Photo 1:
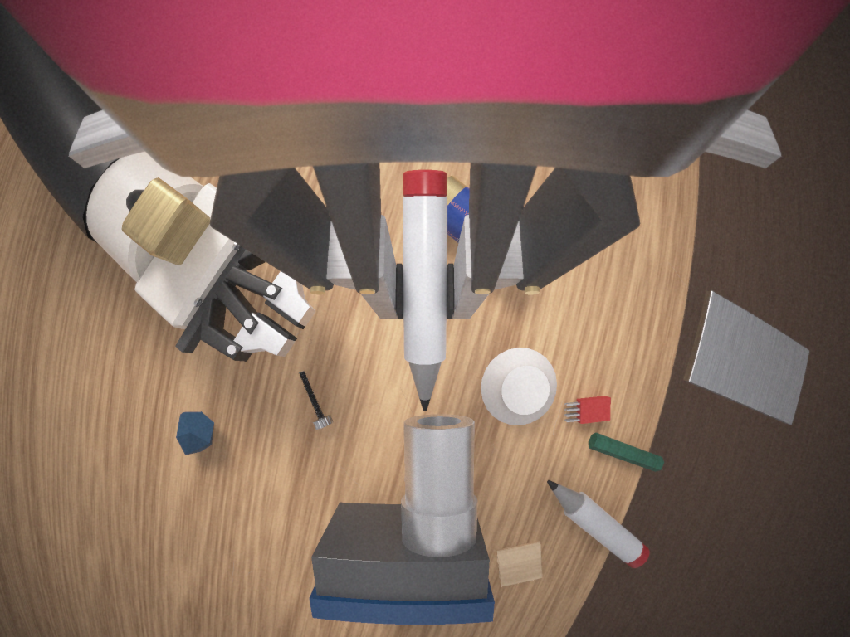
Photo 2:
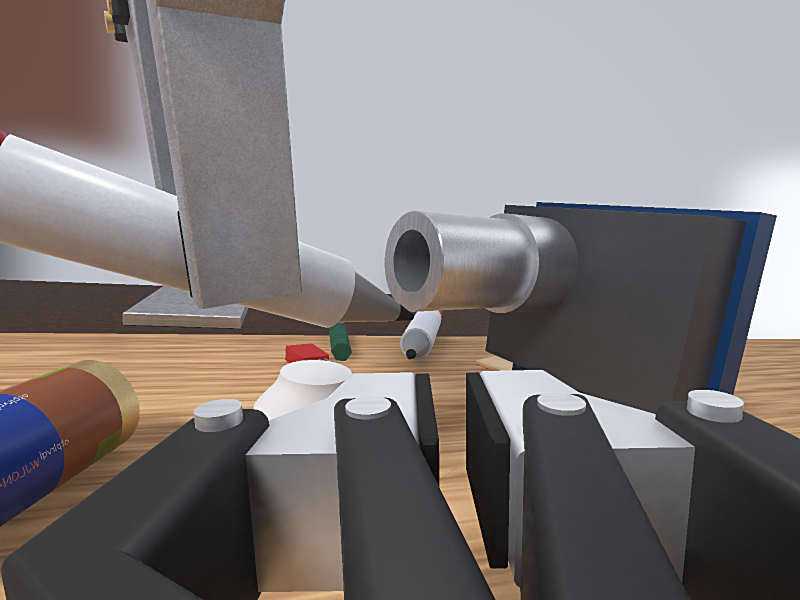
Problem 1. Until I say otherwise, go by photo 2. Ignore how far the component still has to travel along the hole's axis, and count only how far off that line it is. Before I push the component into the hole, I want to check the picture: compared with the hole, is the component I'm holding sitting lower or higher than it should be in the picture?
lower

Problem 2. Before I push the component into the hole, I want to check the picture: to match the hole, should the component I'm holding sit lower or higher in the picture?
higher

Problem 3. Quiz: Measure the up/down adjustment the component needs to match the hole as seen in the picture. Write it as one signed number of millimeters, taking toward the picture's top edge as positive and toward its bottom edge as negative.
+16.8 mm

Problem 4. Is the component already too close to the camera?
Yes

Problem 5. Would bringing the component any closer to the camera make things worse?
Yes

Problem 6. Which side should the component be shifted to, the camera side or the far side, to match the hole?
The far side, 2.9 mm.

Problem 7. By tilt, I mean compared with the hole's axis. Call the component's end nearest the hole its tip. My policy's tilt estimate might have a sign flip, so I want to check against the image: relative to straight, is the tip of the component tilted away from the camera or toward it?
The tip is tilted away from the camera.

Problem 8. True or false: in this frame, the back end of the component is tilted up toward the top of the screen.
True

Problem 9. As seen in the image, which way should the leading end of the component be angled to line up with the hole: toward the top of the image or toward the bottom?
top
